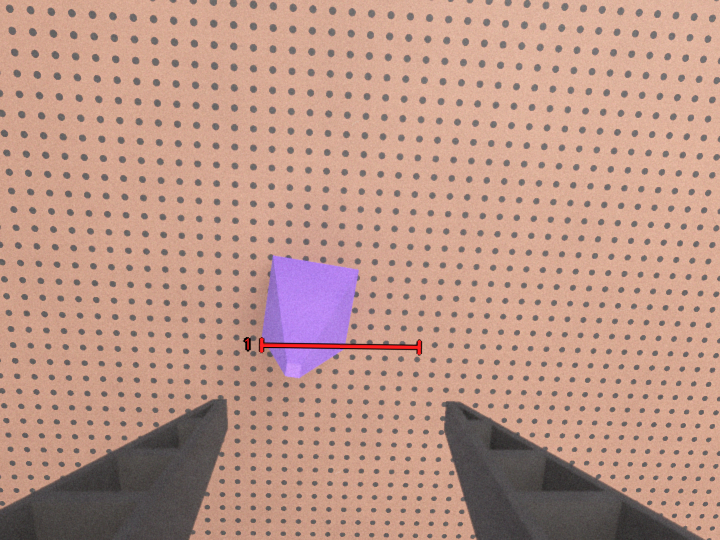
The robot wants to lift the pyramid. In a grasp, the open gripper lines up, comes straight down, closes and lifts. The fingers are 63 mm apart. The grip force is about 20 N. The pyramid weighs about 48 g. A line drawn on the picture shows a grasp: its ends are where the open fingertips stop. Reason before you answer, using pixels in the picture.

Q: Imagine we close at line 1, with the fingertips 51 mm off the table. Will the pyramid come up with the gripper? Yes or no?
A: Open fingertips: (261, 345) and (419, 347)
Way in: clear.
The fingers overlap it by 24 mm from their tips.
Width at the pads: 16 mm
Once gripped, the pads press on it about 15° from head-on.
Weight: about 48 g
Center of mass: (306, 317), 2 mm horizontally from the middle of where it's gripped
The pads can hold that.
Answer: Yes
